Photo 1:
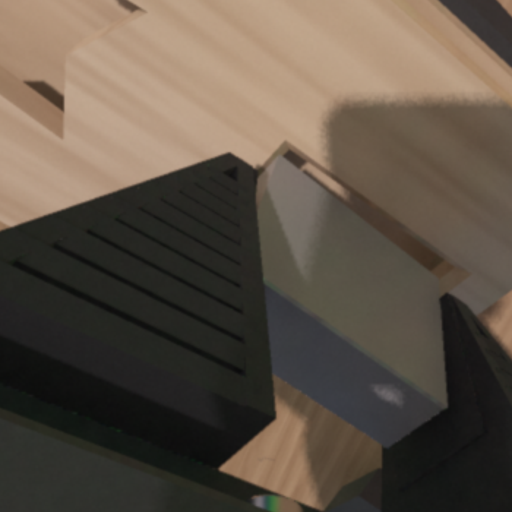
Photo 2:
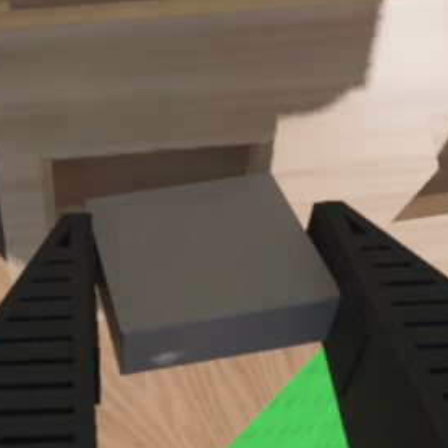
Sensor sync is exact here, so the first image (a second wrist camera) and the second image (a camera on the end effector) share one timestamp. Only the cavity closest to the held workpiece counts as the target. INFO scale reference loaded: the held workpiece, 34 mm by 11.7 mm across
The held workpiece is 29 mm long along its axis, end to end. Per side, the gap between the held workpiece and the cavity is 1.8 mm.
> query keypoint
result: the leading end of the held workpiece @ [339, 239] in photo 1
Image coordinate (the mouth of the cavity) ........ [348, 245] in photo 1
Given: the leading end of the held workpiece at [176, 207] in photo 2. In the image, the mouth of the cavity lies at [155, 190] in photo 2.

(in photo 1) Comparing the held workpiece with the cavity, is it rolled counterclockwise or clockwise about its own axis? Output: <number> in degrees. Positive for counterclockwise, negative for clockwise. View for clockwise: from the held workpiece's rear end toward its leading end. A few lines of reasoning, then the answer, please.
Across its leading end, its midline runs from [257, 177] to [414, 296]
Matched to the cavity, that would run from [257, 177] to [414, 296]
So it's rolled about 0°
Final answer: 0
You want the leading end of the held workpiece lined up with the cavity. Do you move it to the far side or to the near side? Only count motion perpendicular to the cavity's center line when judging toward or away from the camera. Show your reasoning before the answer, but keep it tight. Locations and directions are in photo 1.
Photo 1: leading end at [339, 239], cavity at [348, 245]
Photo 2: leading end at [176, 207], cavity at [155, 190]
Let g be the gap along the axis, d the offset away from photo 1's camera, and s the offset to the right in photo 1
s ≈ -1.5 mm
In photo 1 it looks -0.9 mm out along the axis: 0.64 g + 0.77 d + 0.01 s = -0.9
In photo 2 it looks 3.9 mm out along the axis: 0.67 g - 0.67 d + 0.32 s = 3.9
Solving: g = 2.9 mm, d = -3.6 mm
Final answer: far side
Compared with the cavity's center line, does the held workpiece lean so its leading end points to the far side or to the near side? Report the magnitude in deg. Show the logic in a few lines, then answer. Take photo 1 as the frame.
Leading end at [339, 239]
20 mm back along its center line: [326, 318]
If it were straight, that would be at [334, 329]
The difference has a component of 9.9 px to the near side
At about 4.99 px/mm, that's 9.9 / 4.99 = 2.0 mm
Its rear end leans asin(2.0 / 20) = 6° that way, so its leading end points to the far side
Final answer: 6° to the far side
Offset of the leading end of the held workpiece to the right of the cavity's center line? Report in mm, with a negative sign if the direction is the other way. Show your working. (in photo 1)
Leading end at [339, 239], cavity at [348, 245]
Gap along the axis ≈ 3.0 mm
Pushed straight in, it lands at [340, 228]
Its miss has a component of 8.8 px left
Scale that way ≈ 5.84 px/mm
Offset = 8.8 / 5.84 = 1.5 mm
Final answer: -1.5
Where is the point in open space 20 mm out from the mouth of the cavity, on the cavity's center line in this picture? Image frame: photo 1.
[344, 331]
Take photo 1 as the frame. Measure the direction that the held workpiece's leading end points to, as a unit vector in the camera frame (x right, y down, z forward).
[0.07, -0.52, 0.85]
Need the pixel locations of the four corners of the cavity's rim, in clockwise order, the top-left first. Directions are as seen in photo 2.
[51, 166], [262, 149], [251, 213], [56, 228]
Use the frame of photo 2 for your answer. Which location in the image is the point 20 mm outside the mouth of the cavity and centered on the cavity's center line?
[174, 269]
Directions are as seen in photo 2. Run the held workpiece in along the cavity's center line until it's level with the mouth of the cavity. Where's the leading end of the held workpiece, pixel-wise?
[173, 196]
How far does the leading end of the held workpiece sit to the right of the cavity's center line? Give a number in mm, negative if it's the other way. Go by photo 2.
+2.9
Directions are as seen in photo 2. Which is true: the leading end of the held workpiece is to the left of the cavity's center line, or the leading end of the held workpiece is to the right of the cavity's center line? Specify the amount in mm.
2.9 mm right
